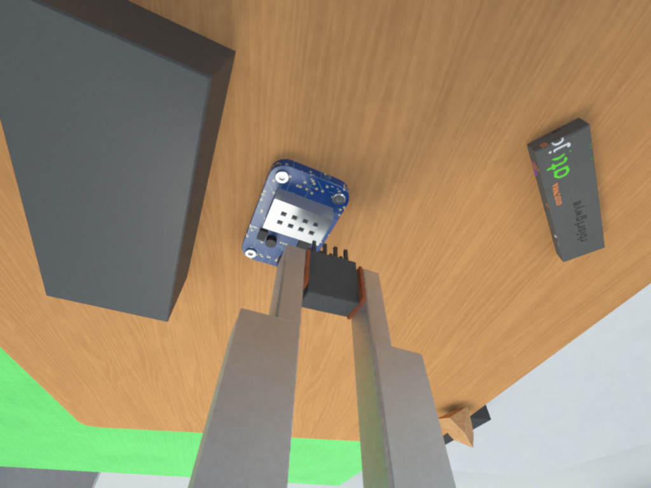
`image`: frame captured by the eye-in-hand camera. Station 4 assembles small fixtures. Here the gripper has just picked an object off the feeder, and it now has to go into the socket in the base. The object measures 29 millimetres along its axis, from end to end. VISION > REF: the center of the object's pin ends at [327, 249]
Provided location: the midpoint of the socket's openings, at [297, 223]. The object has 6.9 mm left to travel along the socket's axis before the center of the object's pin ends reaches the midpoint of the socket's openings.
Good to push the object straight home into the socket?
Not yet. Swing the object's rear end 4° to the near side, pivoting on its tip. Shift the object 14 mm left and 8 mm to the near side. Then slide it straight in.
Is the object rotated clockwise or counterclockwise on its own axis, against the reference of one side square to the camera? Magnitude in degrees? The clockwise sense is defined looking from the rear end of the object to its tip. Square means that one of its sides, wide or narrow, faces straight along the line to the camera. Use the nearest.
clockwise, 24°
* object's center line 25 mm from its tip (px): [328, 296]
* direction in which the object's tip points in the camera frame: [-0.01, -0.73, 0.68]
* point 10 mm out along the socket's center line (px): [296, 238]
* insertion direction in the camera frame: [0.00, -0.68, 0.74]
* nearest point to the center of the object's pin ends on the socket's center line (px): [296, 233]
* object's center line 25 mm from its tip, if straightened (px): [328, 293]
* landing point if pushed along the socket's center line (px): [327, 239]
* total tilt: 4°
